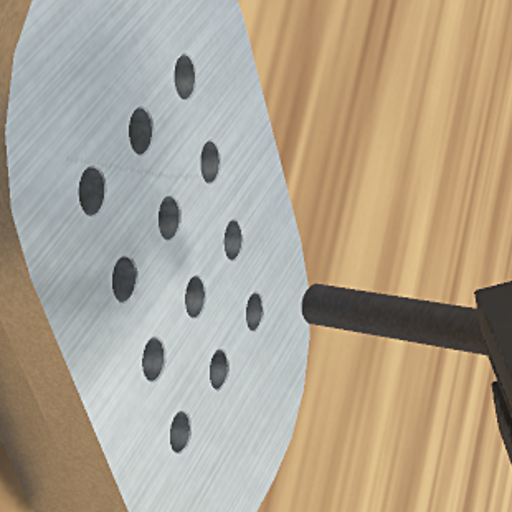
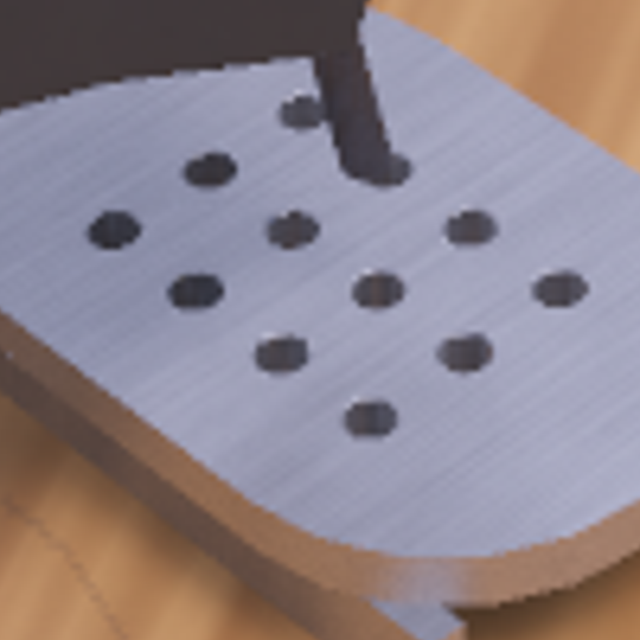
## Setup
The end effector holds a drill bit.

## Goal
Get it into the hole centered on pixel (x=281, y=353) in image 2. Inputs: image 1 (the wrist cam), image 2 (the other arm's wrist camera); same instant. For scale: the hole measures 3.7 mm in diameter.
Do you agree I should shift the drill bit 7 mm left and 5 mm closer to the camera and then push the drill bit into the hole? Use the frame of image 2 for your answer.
No. Tilt the drill bit's back end 7° right and 5° farther from the camera, pivoting on its leading end. Then make that move, and push it straight in.

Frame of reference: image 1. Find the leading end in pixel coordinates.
[310, 303]

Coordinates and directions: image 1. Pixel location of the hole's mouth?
[154, 359]

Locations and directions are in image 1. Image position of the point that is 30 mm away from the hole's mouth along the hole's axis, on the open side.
[504, 393]

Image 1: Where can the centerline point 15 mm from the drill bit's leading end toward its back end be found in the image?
[474, 330]

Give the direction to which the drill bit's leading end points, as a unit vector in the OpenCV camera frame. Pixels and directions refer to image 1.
[-0.76, -0.18, 0.63]

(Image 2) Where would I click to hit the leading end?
[367, 164]

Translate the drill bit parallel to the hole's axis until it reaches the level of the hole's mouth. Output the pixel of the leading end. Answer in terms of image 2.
[378, 288]

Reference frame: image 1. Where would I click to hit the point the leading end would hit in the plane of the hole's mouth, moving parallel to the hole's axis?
[196, 295]
